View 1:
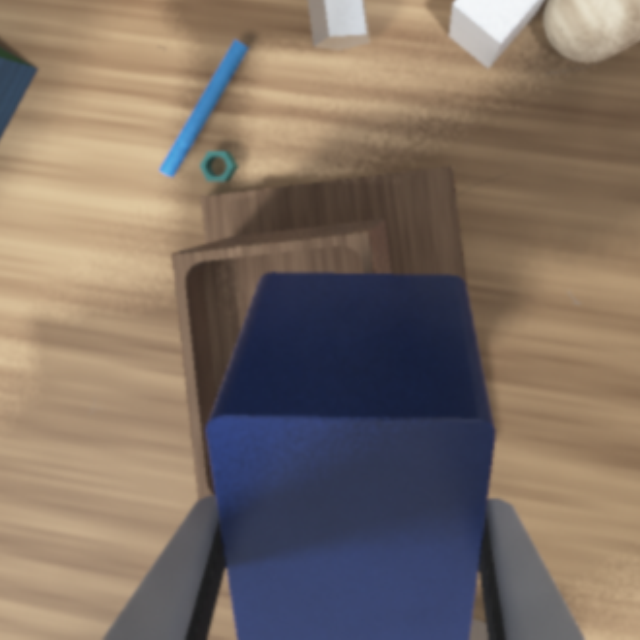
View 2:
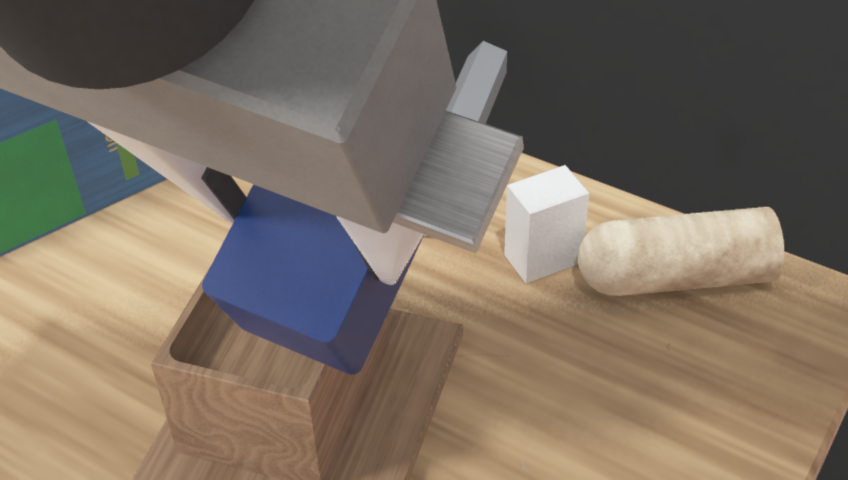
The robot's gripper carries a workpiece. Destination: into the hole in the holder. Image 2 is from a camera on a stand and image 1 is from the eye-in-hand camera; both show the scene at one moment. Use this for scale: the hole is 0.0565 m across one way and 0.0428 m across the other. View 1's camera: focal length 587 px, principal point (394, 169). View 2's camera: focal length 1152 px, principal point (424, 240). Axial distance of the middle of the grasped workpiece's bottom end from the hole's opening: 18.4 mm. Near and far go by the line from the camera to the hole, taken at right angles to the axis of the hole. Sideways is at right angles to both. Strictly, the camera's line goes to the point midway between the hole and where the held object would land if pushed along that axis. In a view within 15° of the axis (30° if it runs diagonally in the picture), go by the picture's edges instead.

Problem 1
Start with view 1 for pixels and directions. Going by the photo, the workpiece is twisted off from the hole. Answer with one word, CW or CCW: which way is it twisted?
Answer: CW

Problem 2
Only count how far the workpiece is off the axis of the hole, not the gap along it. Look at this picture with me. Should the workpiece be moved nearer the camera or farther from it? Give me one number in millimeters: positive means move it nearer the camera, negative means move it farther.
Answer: -14.4 mm

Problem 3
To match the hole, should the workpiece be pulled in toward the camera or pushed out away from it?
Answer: Pushed out

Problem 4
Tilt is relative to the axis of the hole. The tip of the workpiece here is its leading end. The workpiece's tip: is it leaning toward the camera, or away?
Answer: toward

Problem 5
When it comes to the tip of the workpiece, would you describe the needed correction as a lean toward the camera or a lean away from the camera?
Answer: Away
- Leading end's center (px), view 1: (362, 382)
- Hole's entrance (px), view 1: (284, 373)
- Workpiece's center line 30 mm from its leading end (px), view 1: (353, 524)
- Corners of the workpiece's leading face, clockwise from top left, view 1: (257, 270), (468, 274), (450, 474), (274, 472)
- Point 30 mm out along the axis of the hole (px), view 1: (242, 426)
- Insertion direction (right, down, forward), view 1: [0.07, 0.02, 1.00]
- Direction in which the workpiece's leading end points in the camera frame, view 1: [0.00, -0.41, 0.91]
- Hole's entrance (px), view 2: (271, 302)
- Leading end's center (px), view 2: (336, 269)
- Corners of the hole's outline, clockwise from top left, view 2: (243, 225), (370, 251), (303, 391), (163, 357)
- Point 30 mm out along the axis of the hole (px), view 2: (258, 230)
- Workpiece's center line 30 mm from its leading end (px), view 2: (312, 231)
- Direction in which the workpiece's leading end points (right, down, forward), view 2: [0.14, 0.35, 0.93]
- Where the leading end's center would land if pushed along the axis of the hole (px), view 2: (340, 312)
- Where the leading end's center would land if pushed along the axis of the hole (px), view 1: (372, 355)

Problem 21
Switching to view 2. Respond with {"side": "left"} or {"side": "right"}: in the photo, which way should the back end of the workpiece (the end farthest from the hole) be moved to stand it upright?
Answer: {"side": "right"}

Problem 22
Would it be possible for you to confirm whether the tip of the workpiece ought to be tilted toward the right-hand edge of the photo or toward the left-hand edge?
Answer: It ought to be tilted toward the left-hand edge.

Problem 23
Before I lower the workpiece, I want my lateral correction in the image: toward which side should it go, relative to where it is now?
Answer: The left.

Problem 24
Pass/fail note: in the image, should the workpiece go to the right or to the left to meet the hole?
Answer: To the left
